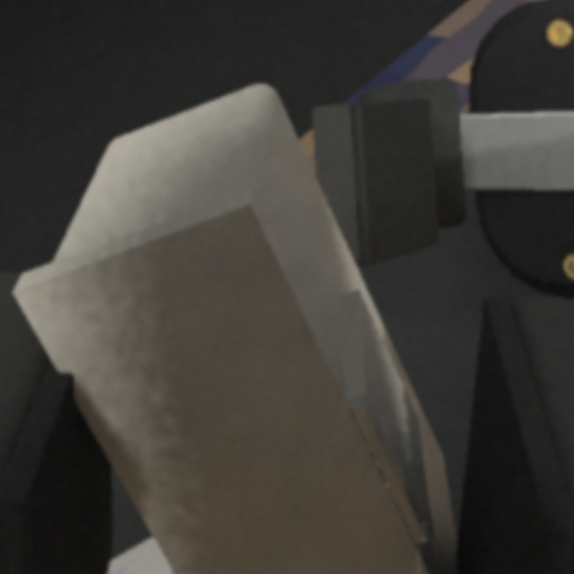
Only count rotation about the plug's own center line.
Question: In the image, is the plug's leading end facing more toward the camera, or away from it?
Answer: away
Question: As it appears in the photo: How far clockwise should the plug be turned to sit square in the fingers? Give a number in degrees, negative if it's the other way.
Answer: 25
